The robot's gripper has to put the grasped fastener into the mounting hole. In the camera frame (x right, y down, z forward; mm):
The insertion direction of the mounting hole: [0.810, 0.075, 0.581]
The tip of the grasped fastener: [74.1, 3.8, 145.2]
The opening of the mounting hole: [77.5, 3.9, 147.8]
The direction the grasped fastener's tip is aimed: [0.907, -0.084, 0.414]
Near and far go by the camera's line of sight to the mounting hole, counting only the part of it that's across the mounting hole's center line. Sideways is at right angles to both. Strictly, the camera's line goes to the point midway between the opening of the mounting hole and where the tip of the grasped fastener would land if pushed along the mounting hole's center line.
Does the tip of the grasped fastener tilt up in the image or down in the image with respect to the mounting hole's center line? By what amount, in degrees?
Up, 10°
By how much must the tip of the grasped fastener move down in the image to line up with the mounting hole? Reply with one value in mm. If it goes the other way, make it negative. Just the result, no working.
0
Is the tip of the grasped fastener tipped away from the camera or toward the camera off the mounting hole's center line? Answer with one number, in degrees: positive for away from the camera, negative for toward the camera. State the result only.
-10
